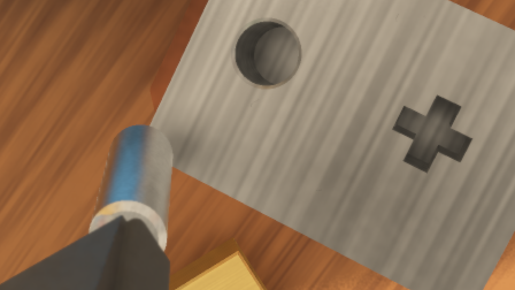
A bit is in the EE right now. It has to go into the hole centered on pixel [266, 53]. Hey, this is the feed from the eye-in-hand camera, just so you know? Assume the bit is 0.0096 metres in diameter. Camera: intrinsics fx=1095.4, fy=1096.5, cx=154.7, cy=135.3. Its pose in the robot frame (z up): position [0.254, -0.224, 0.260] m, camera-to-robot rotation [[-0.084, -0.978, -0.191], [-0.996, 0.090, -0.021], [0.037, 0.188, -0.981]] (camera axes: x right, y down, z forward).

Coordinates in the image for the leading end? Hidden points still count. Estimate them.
(141, 153)

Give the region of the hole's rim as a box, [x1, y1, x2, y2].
[234, 21, 298, 85]

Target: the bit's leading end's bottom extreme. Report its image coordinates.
(141, 177)

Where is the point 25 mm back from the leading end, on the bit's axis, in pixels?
(131, 213)

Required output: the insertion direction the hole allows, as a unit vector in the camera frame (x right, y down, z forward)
[0.25, -0.05, 0.97]

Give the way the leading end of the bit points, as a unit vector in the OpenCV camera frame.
[0.04, -0.29, 0.96]

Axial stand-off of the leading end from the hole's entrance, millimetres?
Unclear when looking along the axis: about 3 to 21 mm. A look from the side would help.

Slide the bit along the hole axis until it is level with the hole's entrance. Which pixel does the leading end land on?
(157, 149)

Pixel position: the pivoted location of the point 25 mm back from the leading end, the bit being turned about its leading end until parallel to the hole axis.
(90, 166)

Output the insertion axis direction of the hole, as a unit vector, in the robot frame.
[-0.16, -0.27, -0.95]

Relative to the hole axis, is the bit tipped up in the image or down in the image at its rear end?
Down

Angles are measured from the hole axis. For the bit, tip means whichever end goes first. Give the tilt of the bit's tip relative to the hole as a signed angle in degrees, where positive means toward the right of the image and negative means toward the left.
-12°

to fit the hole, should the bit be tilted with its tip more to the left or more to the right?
right

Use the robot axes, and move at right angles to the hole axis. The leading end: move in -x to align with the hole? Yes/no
No

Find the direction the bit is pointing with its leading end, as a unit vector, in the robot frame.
[0.10, -0.08, -0.99]

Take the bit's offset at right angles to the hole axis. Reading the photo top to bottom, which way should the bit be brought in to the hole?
Toward the top

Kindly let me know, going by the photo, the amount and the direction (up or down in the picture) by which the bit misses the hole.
Down, 15 mm

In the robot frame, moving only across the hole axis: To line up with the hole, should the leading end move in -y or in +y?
-y
